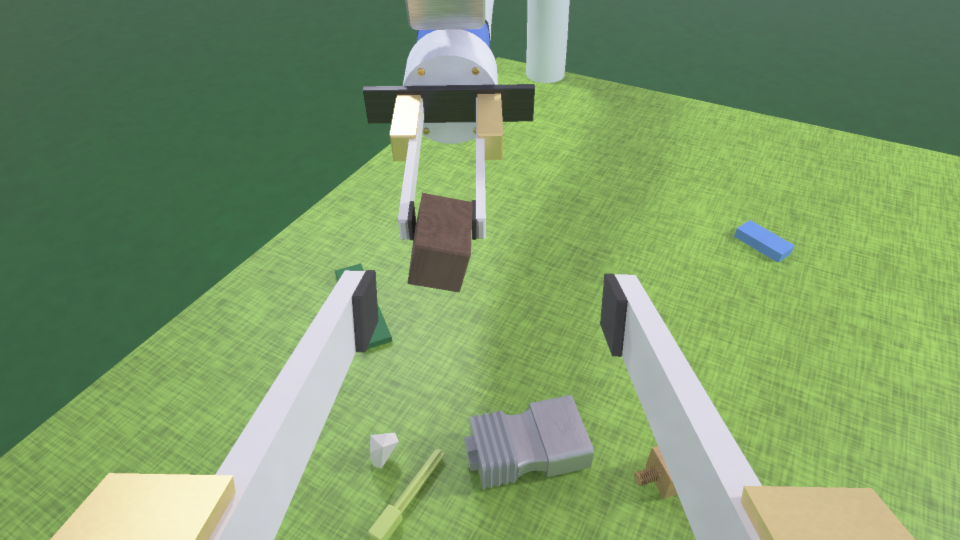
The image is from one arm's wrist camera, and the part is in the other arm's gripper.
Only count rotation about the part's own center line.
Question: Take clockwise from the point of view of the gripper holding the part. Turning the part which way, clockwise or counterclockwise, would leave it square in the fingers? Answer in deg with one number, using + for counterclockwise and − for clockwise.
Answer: -13.6
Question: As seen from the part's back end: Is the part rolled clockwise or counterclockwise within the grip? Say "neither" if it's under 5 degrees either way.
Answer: Counterclockwise
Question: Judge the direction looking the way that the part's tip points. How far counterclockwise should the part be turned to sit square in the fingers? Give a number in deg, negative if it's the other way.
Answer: -13.6
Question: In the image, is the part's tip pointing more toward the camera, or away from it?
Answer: Toward
